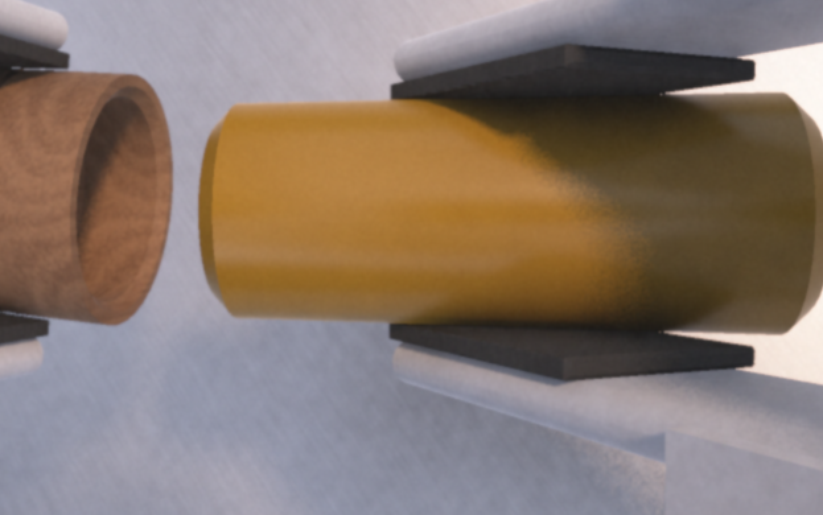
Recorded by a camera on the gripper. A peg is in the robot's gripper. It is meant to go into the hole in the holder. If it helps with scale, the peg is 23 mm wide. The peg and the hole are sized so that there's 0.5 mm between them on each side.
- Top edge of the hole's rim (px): (136, 97)
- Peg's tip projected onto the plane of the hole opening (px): (107, 200)
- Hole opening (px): (127, 200)
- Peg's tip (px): (222, 210)

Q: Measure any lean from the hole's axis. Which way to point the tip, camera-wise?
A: Away from the camera.

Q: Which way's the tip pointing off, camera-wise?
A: Toward the camera.

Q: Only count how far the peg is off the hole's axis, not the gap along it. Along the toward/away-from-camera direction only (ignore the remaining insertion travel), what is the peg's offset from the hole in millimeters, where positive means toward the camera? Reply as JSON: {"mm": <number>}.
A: {"mm": 5.5}

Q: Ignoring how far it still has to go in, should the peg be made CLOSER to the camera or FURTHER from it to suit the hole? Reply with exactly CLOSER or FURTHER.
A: FURTHER
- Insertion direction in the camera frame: [-0.96, -0.08, 0.28]
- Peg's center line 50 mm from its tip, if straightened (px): (730, 254)
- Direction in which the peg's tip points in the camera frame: [-0.97, 0.00, 0.23]

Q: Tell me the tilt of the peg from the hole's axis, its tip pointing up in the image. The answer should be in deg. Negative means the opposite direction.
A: -4
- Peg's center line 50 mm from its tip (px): (726, 213)
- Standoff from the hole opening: 13.5 mm
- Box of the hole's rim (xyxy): [81, 96, 165, 302]
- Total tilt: 5°
